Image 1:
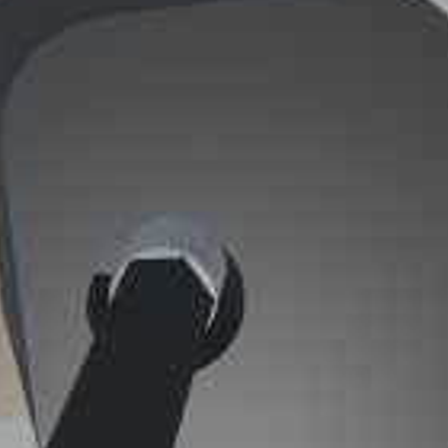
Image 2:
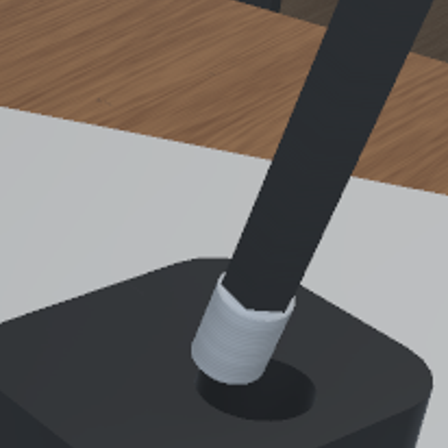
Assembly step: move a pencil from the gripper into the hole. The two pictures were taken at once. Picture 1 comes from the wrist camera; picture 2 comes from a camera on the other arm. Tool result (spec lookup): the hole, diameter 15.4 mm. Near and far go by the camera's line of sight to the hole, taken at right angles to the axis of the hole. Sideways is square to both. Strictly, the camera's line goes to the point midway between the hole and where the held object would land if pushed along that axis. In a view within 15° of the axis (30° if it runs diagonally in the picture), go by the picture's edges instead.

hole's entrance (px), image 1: (166, 304)
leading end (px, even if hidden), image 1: (175, 262)
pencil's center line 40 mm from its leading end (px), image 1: (121, 414)
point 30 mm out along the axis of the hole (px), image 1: (222, 412)
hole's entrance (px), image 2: (255, 387)
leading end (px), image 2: (225, 362)
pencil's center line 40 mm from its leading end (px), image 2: (346, 91)
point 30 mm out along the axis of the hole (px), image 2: (299, 168)
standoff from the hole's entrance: 5 mm
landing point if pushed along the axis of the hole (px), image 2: (219, 398)
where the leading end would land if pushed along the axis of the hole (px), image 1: (166, 246)
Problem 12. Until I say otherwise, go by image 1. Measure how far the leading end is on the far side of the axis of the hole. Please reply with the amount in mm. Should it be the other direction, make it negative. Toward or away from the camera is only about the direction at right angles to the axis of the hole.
-5
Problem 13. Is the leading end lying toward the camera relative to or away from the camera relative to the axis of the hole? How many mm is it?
toward, 5 mm
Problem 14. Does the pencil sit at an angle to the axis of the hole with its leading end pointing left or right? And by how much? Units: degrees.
right, 13°
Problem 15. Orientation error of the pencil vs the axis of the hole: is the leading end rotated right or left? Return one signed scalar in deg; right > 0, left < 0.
13
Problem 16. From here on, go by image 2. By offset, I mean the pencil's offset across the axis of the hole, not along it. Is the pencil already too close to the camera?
Yes
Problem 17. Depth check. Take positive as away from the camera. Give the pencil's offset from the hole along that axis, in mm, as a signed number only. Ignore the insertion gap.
-4
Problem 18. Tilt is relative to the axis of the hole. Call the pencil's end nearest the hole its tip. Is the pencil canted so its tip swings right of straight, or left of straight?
Left
